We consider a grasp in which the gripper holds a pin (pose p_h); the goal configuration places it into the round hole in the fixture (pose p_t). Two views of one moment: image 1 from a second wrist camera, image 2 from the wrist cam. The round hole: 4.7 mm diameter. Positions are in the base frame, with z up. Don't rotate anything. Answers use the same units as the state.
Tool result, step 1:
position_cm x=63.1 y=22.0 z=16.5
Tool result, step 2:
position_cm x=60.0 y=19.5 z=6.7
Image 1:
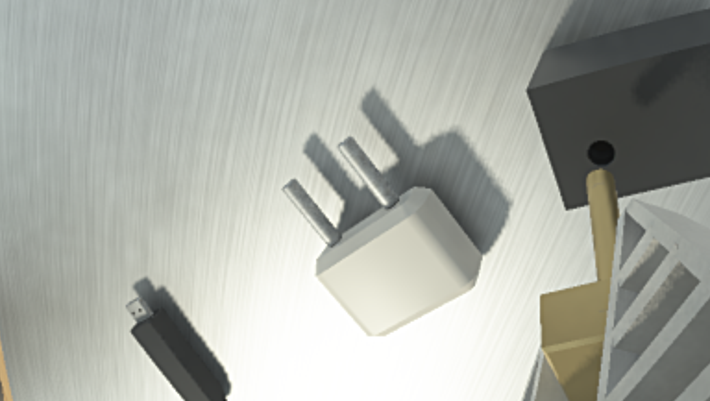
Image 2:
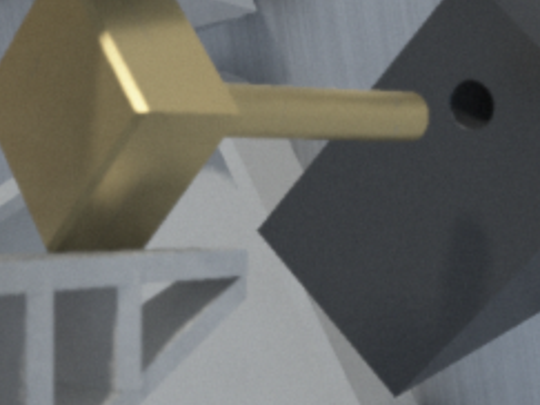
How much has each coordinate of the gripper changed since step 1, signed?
x=-3.1 y=-2.5 z=-9.8
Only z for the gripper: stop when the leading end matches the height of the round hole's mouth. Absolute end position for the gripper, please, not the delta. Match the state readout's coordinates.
x=60.0 y=19.5 z=5.6
